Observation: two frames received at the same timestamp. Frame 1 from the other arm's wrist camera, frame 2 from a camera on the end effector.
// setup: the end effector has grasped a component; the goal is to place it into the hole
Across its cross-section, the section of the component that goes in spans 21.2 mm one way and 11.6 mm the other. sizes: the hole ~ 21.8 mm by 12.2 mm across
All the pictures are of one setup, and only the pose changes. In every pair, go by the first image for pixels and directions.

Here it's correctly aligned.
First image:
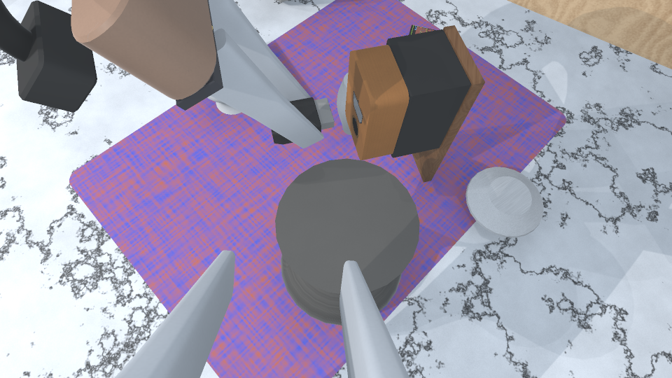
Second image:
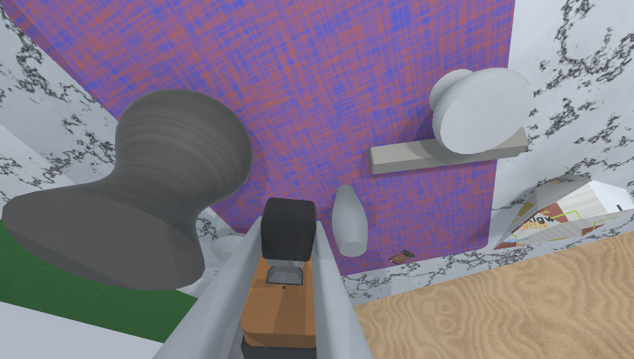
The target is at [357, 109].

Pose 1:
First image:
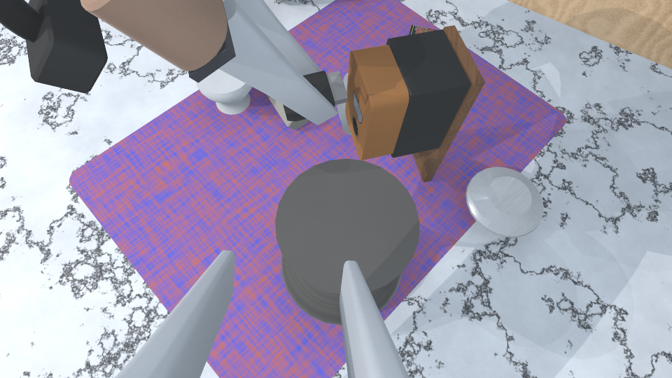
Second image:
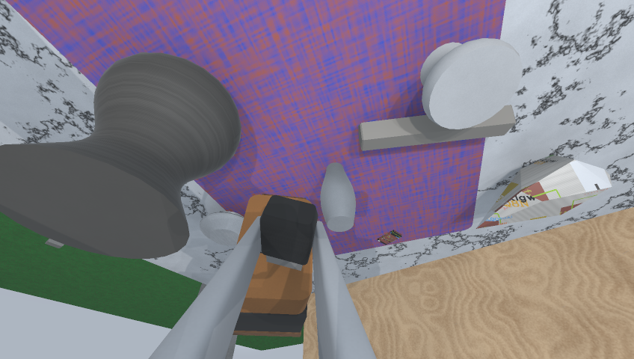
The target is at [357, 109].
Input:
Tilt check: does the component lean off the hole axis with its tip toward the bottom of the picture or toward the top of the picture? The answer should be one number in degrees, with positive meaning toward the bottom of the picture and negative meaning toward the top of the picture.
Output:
-3
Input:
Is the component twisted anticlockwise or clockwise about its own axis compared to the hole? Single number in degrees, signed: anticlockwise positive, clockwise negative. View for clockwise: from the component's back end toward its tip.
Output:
-13
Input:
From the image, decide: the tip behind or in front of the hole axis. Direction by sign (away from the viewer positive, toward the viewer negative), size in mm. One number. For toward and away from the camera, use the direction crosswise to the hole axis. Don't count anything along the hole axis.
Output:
-4.3
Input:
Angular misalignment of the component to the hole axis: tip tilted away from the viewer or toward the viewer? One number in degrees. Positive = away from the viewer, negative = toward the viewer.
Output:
-1
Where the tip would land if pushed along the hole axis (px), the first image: [354, 85]

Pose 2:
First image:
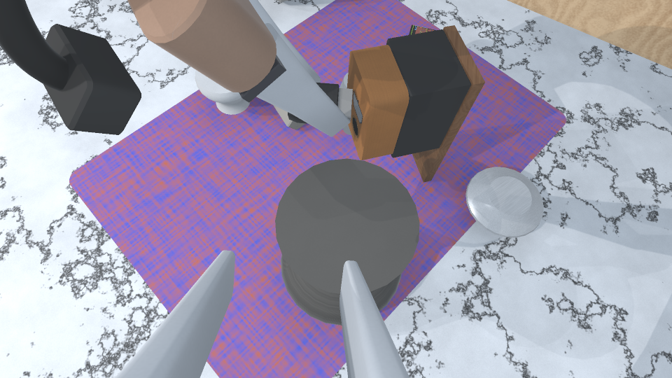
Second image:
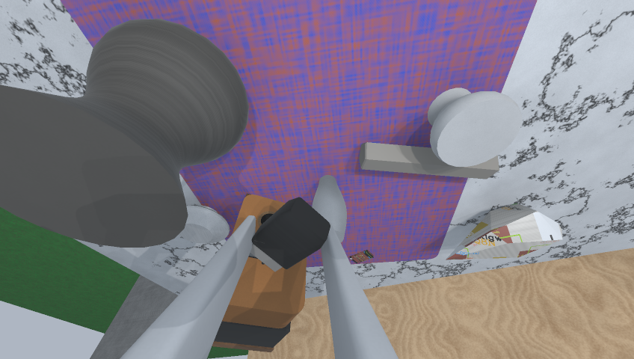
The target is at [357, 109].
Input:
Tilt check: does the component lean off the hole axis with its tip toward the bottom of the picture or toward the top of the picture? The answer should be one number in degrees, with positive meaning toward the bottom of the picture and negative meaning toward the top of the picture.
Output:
15
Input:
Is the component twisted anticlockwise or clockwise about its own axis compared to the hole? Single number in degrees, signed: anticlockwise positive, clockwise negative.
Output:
-17
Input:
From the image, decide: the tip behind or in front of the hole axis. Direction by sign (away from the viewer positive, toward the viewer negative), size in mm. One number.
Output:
-4.9
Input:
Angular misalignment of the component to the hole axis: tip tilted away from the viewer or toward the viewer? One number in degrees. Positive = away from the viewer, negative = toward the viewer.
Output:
-10
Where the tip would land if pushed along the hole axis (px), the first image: [358, 105]

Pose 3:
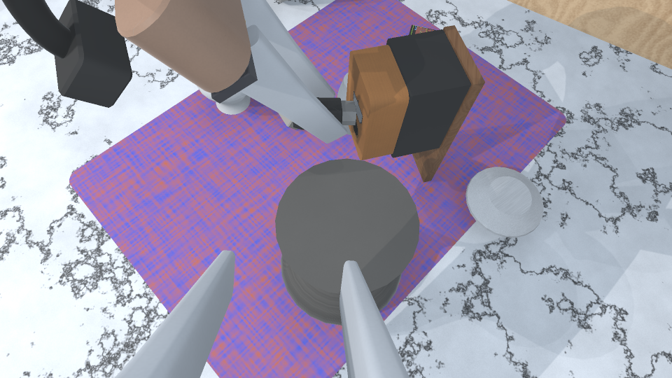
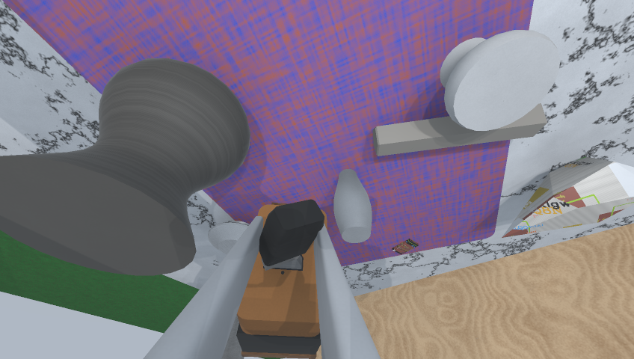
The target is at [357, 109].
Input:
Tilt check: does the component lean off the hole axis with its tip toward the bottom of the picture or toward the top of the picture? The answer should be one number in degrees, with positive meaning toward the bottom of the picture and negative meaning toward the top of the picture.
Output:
11
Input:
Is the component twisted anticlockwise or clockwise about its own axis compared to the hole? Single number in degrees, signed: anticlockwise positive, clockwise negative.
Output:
31
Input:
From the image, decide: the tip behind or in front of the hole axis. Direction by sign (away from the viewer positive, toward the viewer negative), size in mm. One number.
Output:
-2.2
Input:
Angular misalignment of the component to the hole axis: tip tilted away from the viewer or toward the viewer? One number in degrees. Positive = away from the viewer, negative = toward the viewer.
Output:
-7
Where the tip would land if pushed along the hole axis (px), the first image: [358, 112]

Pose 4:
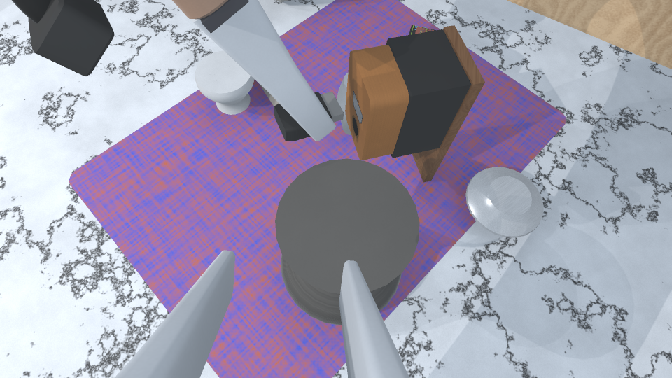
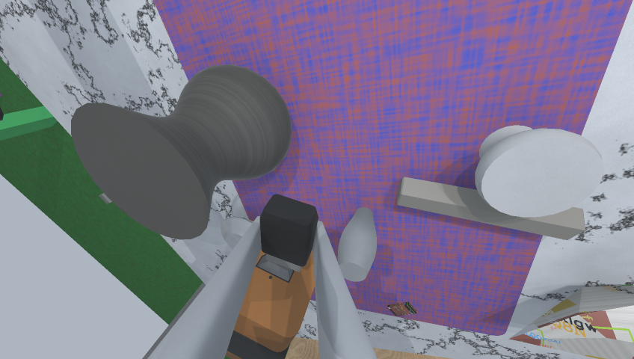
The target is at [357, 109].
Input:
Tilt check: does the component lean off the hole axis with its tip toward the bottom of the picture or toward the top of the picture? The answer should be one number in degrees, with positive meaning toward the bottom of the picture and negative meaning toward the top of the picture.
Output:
-4
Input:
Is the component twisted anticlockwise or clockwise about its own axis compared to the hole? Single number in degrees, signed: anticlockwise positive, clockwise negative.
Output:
1
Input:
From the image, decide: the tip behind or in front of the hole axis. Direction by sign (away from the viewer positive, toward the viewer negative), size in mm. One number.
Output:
1.6
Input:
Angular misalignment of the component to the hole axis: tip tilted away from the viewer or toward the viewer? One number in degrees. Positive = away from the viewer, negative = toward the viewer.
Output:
9
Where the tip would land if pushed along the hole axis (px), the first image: [356, 103]

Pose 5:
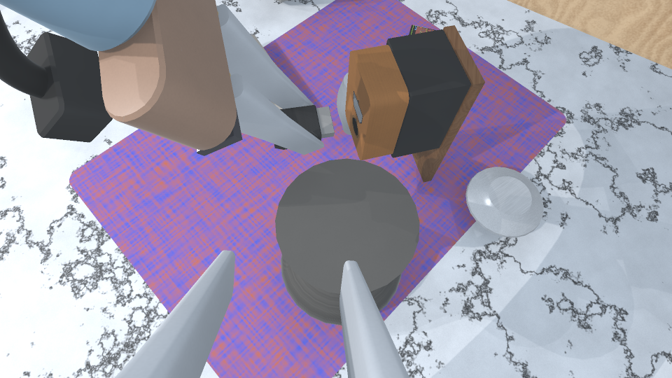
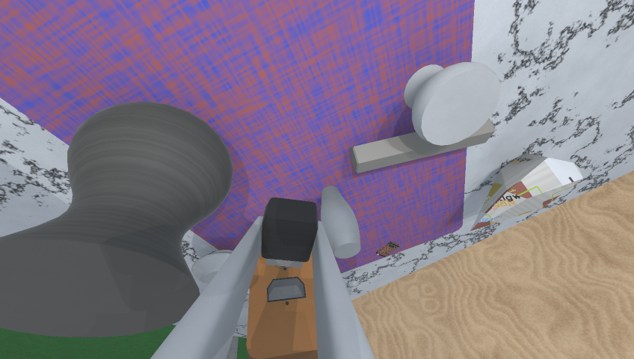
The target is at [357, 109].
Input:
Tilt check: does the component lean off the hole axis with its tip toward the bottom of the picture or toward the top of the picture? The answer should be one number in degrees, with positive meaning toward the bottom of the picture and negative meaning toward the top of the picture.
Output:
3
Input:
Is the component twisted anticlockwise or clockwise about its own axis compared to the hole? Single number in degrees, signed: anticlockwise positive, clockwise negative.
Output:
-10
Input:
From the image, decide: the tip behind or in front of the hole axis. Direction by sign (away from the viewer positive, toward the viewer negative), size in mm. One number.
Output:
7.4
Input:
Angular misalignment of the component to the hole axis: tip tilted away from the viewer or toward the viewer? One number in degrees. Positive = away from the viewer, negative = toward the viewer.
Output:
0
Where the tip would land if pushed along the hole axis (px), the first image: [356, 117]
